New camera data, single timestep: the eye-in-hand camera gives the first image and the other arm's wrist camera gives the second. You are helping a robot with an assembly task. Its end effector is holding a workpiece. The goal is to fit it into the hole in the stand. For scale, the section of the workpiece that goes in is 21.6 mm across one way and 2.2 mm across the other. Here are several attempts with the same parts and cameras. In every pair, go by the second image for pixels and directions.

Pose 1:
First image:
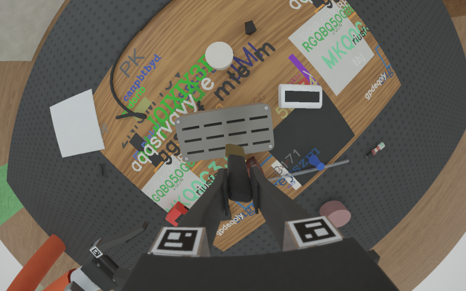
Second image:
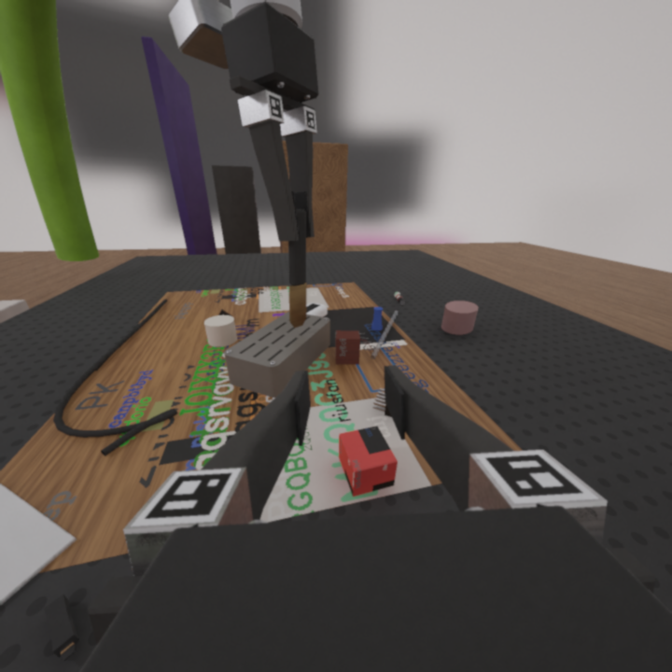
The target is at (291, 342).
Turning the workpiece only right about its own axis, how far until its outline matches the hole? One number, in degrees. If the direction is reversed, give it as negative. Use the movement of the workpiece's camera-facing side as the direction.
20.9
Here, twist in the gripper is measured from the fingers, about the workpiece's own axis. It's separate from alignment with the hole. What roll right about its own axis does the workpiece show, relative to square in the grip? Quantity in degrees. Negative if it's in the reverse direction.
-15.7
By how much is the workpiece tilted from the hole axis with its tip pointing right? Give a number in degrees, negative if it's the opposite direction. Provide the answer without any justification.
-2.0
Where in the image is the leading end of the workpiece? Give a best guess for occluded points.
(298, 326)

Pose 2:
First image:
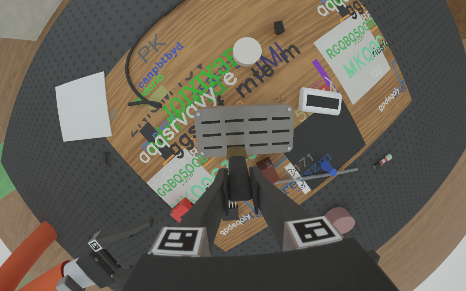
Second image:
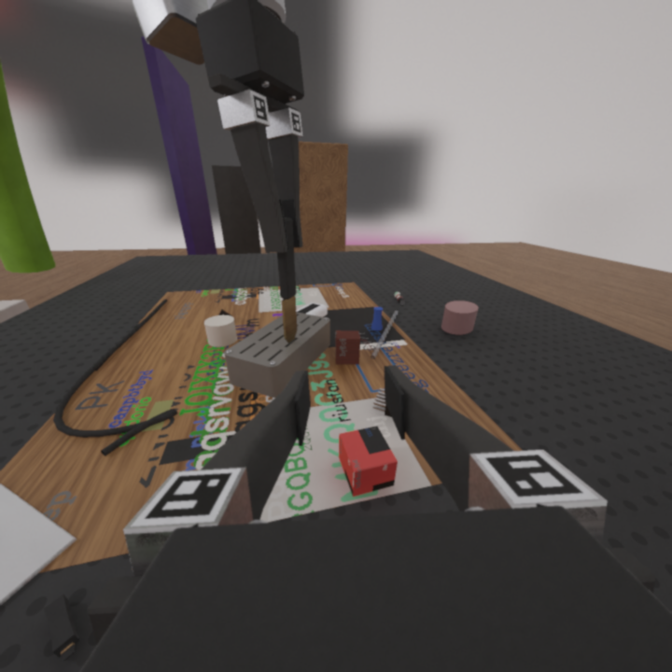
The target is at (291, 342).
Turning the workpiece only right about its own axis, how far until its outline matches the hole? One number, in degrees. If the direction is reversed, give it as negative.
0.0
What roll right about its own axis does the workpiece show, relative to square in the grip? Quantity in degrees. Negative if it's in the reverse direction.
0.0
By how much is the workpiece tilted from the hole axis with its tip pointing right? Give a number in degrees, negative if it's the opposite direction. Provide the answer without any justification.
0.0
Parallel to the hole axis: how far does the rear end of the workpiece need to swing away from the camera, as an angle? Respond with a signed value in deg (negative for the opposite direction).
0.0
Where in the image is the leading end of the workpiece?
(291, 340)
